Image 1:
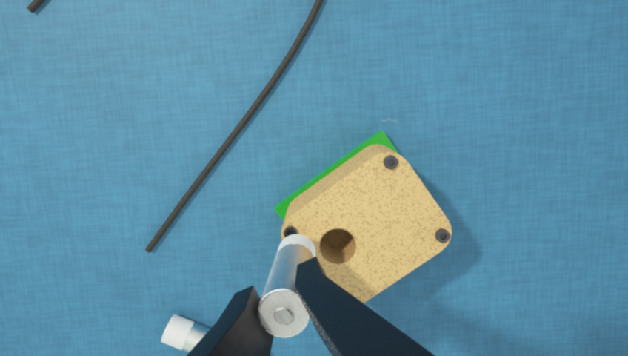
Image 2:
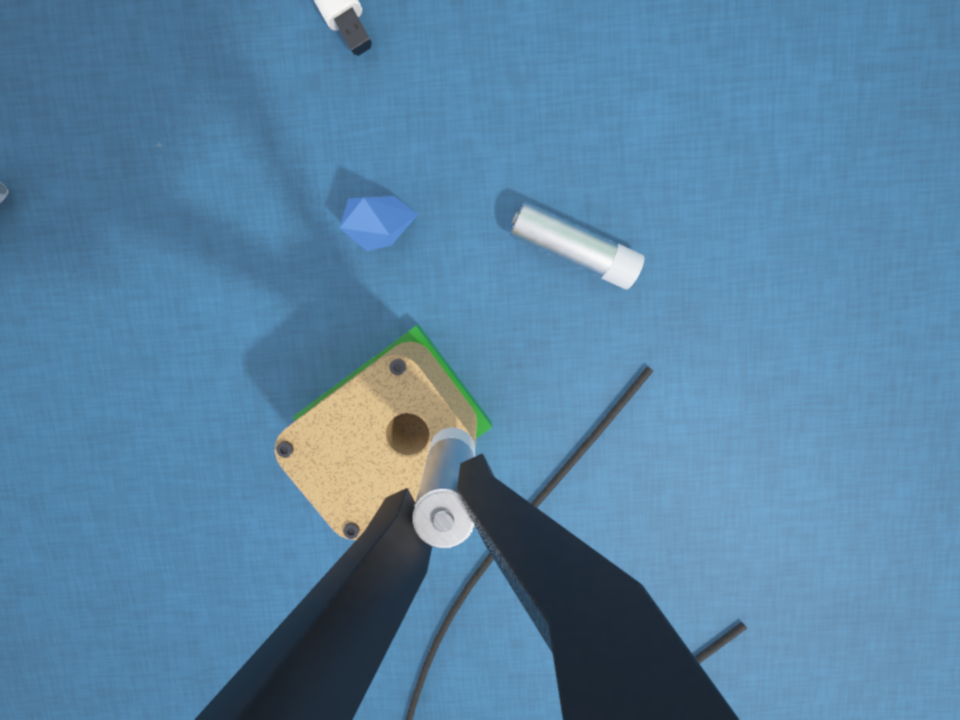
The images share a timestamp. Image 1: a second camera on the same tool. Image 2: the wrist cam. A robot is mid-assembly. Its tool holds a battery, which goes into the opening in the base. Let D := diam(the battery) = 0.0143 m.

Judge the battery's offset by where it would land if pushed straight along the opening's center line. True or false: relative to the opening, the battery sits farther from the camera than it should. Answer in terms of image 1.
False
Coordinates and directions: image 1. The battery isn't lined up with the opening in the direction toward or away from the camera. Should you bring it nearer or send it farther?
Farther
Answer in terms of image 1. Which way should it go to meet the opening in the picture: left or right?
Right
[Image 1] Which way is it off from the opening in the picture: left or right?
Left
